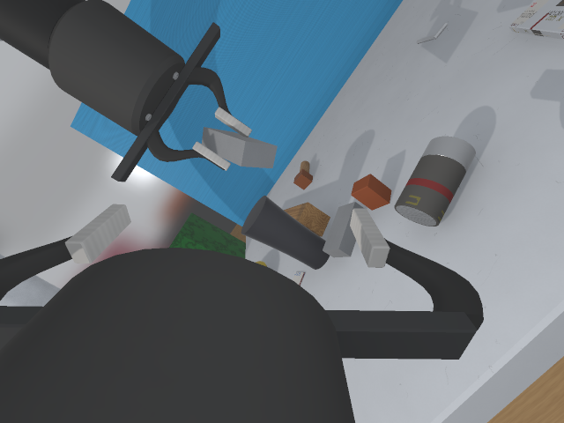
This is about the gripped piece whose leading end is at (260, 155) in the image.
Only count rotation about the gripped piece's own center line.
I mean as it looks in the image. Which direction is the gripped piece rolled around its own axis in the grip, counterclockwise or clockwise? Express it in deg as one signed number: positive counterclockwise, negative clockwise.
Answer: 28
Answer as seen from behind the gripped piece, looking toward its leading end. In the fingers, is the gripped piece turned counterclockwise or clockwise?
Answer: clockwise
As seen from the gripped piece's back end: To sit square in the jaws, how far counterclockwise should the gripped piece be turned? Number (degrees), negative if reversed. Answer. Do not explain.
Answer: 28
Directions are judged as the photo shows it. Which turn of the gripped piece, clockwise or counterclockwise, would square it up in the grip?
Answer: clockwise
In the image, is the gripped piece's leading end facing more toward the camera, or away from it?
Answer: toward
